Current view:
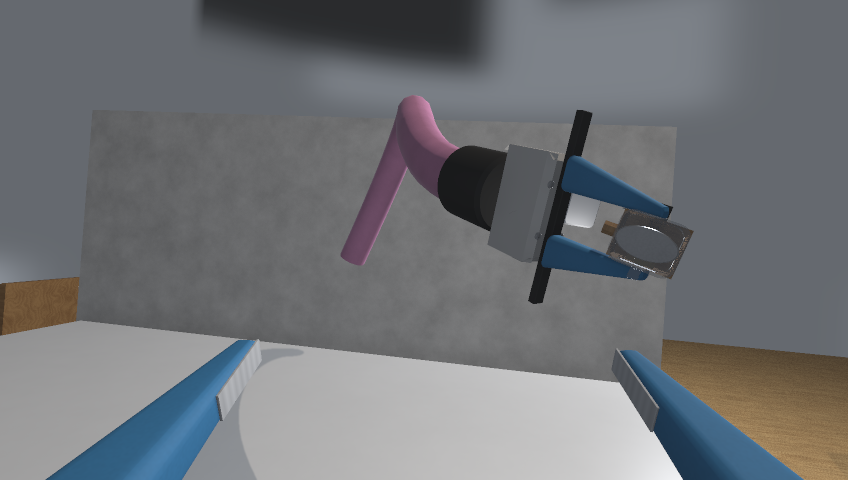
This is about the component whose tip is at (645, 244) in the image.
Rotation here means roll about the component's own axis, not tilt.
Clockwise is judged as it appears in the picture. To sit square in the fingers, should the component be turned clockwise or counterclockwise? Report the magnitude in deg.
5.7 degrees counterclockwise
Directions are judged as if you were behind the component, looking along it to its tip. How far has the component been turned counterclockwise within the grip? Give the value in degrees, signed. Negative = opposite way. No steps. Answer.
5.7
